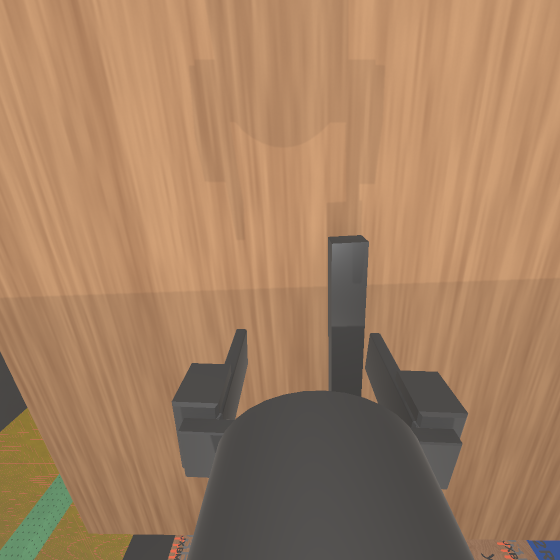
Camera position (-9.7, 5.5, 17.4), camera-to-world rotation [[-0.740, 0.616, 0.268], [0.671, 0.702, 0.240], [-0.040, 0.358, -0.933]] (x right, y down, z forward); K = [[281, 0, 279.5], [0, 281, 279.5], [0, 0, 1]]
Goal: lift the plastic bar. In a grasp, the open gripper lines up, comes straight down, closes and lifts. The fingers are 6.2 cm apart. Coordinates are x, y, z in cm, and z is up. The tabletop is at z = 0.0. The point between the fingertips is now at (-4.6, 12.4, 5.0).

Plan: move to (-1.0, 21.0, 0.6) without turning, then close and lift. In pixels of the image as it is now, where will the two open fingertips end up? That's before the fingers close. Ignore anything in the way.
(300, 410) and (380, 413)

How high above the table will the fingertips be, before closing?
0.6 cm

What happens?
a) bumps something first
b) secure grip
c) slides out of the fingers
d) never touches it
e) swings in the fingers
b

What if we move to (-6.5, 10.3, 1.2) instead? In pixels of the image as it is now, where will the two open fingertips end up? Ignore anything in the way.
(255, 272) and (356, 274)

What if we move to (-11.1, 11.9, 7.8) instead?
(354, 283) and (528, 288)
